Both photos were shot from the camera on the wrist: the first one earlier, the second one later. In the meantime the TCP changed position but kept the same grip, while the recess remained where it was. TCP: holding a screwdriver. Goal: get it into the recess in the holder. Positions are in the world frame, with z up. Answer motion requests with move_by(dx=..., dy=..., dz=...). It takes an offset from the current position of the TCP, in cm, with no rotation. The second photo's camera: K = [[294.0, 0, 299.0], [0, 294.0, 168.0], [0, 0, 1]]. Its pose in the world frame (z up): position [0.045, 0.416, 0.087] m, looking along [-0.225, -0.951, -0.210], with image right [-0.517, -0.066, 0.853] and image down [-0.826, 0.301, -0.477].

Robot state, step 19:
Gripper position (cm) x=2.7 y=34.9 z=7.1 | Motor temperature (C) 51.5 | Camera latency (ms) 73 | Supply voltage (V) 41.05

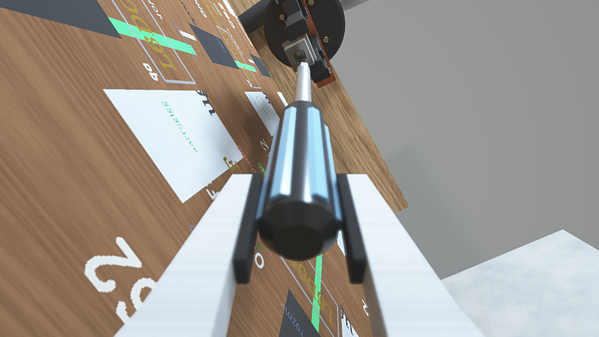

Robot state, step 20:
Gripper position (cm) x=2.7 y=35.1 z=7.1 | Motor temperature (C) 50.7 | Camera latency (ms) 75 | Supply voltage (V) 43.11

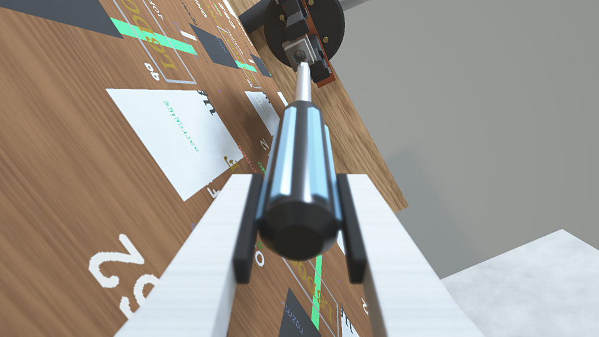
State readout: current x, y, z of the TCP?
x=2.7 y=35.1 z=7.1
